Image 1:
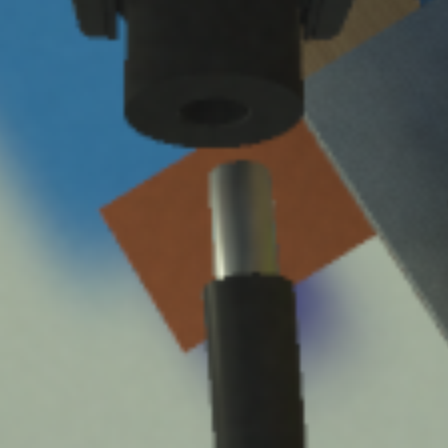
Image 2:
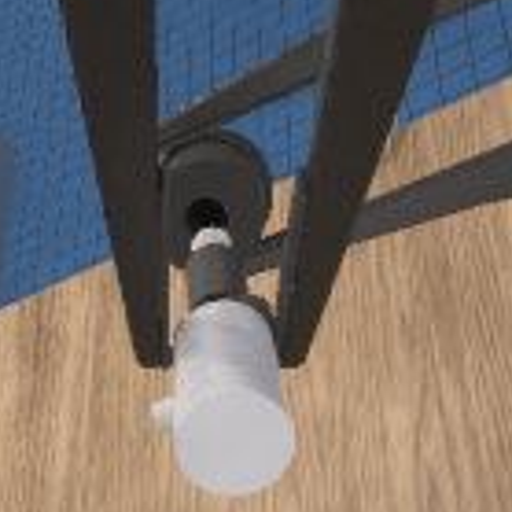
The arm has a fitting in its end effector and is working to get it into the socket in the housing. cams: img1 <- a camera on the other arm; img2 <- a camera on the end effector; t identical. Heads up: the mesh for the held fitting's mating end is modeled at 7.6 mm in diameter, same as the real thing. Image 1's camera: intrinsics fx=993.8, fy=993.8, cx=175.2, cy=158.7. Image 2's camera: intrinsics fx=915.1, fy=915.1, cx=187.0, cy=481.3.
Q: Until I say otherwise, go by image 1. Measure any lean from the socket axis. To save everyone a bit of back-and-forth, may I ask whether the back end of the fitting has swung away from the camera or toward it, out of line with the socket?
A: Toward
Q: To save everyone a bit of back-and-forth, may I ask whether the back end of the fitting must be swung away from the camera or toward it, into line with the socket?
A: Away
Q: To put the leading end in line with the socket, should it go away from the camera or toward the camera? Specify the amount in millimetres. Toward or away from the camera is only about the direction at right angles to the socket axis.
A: 0.4 mm away
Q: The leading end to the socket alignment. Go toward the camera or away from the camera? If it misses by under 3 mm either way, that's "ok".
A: ok
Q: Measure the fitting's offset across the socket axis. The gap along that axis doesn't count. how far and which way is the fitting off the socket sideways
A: 3.1 mm right
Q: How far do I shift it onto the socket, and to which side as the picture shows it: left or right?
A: 3.1 mm to the left
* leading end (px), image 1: x=239, y=173
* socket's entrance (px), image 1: x=213, y=114
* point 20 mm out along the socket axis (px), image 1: x=216, y=265
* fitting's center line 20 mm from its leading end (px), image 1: x=251, y=329
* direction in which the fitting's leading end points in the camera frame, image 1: [-0.04, -0.89, 0.46]
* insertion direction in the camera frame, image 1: [0.00, -0.93, 0.37]
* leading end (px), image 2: x=212, y=246
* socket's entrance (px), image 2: x=206, y=220
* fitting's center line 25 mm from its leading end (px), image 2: x=217, y=292
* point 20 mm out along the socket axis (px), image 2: x=198, y=252
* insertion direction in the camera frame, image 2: [0.09, -0.53, 0.85]
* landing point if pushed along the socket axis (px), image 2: x=214, y=233
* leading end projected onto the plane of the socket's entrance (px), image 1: x=238, y=112
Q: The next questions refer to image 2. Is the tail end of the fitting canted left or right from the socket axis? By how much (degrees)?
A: 5° right
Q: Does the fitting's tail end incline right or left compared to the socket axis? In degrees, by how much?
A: 5° right
